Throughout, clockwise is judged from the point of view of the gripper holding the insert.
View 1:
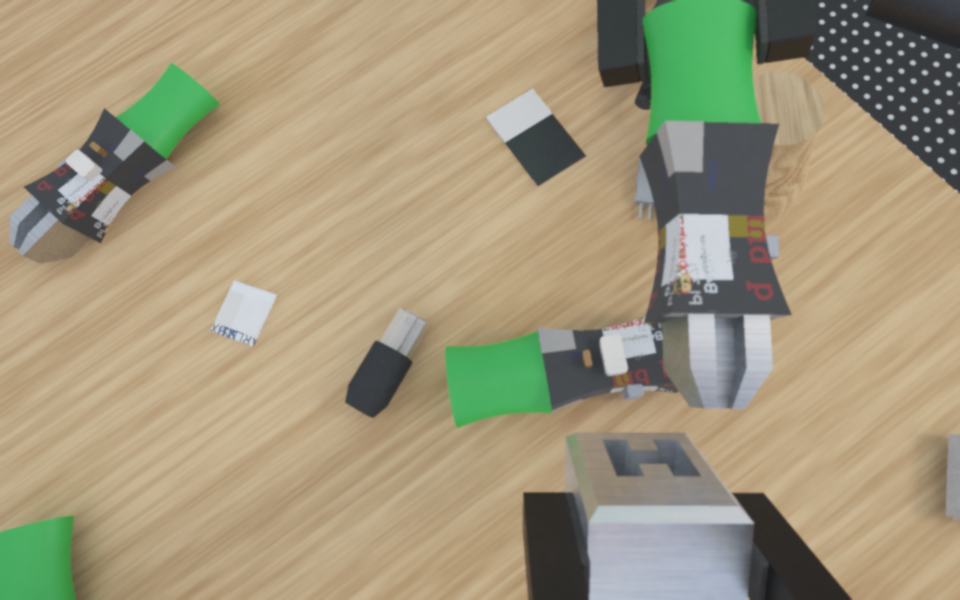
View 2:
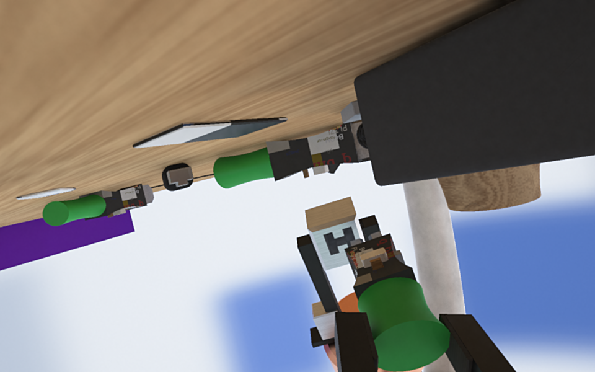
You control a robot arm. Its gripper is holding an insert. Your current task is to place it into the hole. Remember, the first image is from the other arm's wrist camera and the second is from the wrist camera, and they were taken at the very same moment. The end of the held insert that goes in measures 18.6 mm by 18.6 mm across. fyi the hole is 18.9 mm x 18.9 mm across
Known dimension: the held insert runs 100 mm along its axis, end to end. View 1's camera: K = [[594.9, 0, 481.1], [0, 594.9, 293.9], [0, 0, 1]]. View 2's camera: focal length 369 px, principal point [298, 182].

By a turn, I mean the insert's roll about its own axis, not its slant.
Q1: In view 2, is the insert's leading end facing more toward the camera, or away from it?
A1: Away
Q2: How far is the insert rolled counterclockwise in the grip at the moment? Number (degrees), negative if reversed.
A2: 21
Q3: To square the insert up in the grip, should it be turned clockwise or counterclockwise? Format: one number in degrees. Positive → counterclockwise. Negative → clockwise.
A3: -21
